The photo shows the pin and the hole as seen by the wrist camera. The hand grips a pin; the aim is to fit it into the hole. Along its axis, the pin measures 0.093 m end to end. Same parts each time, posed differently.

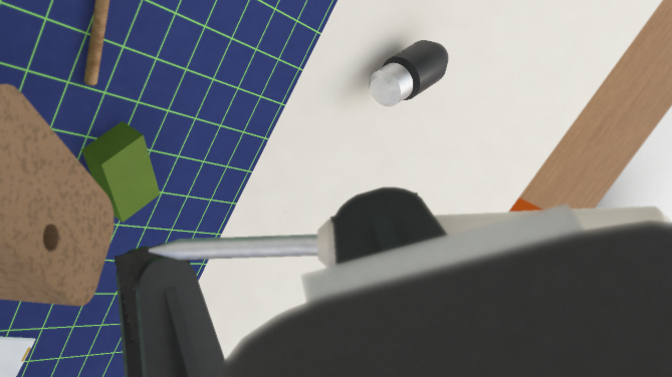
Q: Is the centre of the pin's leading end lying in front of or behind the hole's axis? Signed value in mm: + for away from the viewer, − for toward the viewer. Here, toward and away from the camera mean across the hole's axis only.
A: -2.5
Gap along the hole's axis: 25.9 mm

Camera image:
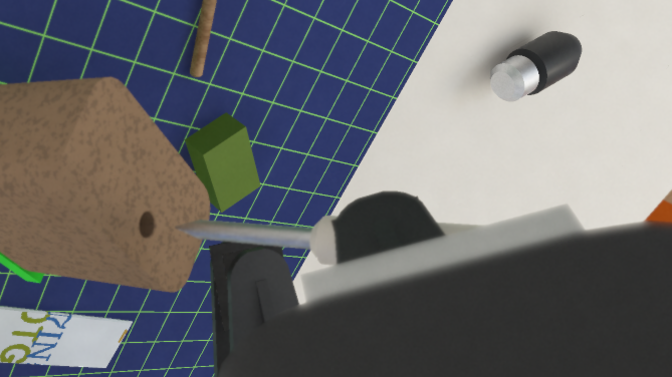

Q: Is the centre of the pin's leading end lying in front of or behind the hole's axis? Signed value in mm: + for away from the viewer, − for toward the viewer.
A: 0.0
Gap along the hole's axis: 7.9 mm

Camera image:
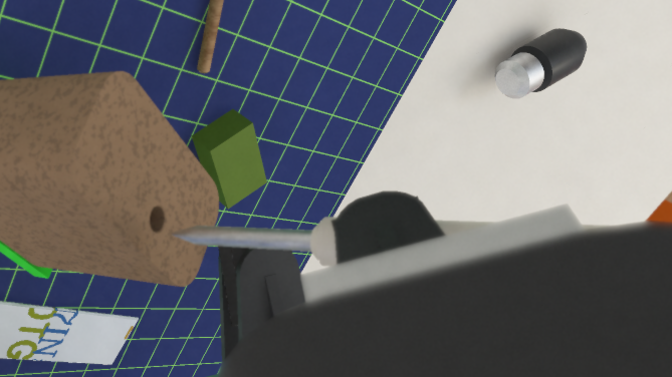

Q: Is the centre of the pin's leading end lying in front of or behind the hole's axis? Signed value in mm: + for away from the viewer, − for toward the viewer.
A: -3.1
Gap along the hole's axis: 6.5 mm

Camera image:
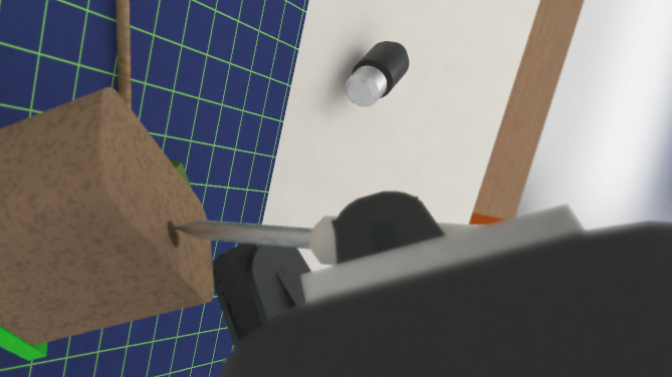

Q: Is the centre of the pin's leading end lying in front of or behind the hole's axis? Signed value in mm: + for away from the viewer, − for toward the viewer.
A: 1.6
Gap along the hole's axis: 0.3 mm

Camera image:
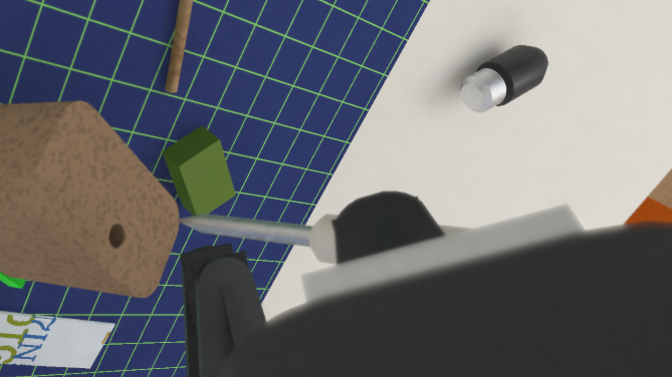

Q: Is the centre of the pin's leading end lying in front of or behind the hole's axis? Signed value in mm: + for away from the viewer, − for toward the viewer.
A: -4.6
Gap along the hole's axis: 21.2 mm

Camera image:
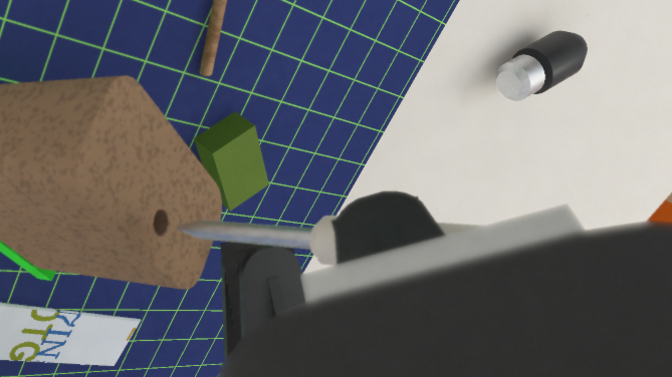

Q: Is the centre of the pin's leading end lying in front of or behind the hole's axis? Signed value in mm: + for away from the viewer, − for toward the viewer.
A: -3.0
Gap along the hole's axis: 6.1 mm

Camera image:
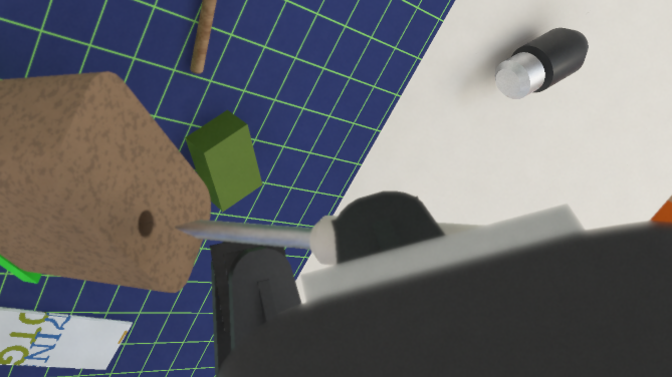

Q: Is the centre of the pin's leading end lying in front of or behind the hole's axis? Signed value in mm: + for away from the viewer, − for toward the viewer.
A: 3.4
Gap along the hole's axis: 5.7 mm

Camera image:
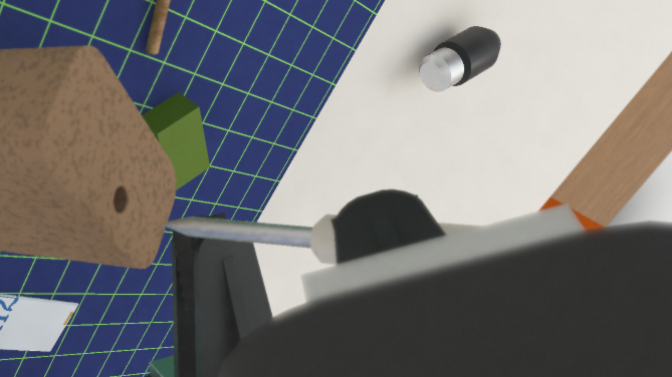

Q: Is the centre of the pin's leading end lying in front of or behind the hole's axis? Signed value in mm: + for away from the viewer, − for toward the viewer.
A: -1.9
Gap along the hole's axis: 12.4 mm
